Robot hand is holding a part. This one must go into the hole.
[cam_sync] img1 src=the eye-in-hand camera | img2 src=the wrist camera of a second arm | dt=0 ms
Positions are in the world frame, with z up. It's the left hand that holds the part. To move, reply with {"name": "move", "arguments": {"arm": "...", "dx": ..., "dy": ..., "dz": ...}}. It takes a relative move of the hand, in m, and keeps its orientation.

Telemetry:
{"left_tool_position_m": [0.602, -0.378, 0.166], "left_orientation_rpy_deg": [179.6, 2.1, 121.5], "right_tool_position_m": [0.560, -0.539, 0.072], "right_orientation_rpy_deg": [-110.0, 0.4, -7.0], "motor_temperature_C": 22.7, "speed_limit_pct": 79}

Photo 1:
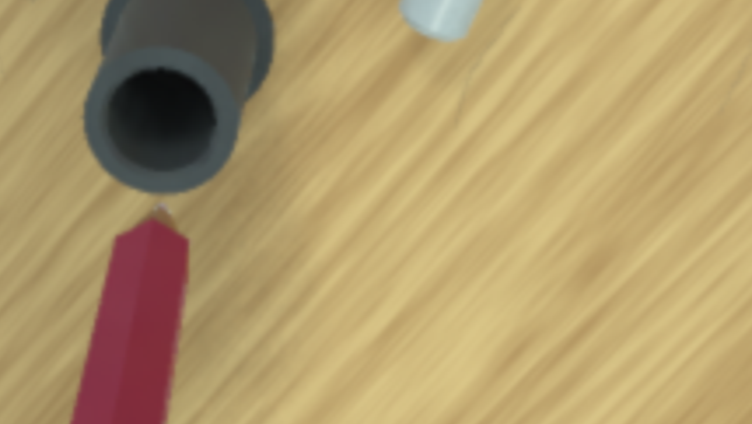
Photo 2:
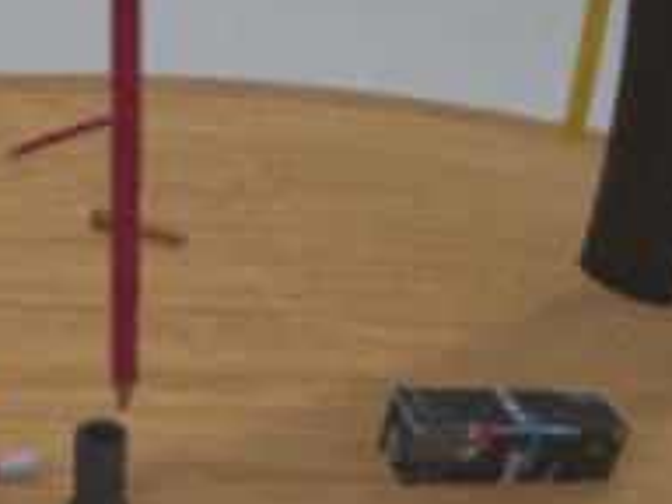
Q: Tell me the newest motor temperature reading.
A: 22.7 C
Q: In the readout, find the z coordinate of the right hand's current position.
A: 0.072
